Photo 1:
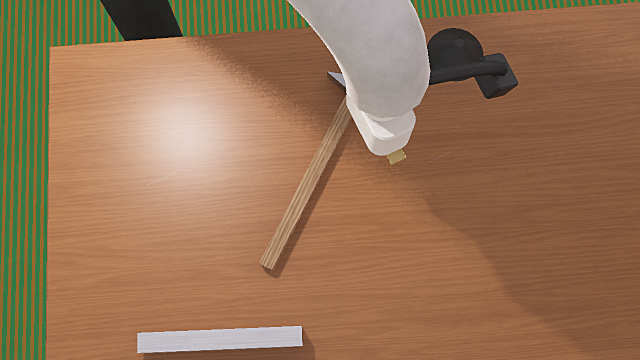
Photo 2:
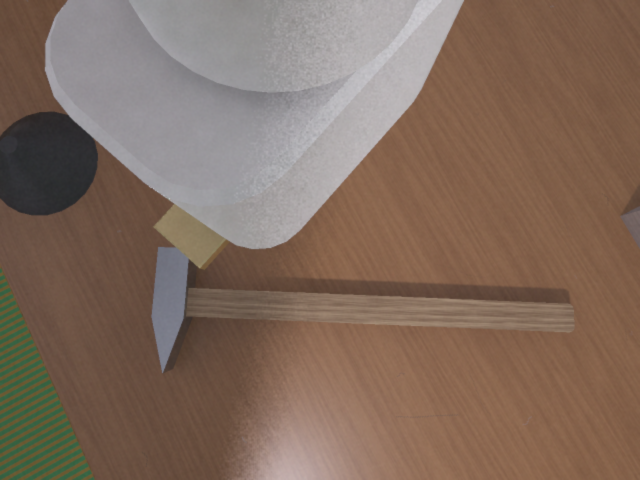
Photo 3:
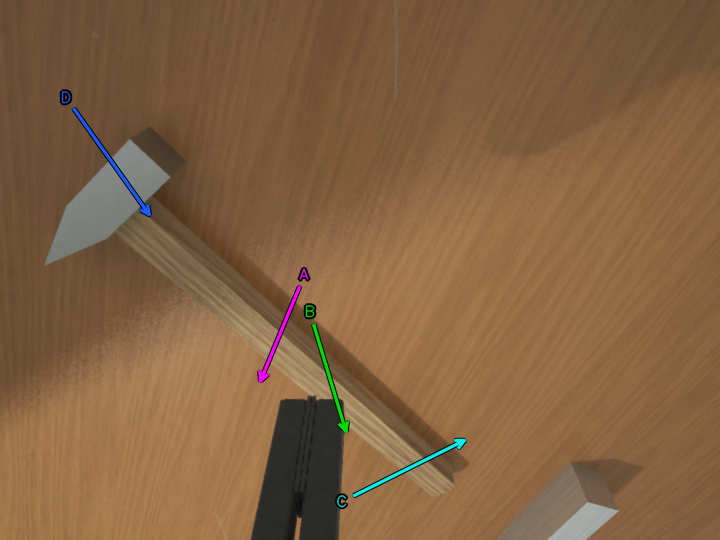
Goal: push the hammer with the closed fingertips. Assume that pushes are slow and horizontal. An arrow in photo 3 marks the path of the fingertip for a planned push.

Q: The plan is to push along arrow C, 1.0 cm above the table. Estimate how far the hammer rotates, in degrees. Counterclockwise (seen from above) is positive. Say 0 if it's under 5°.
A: 14
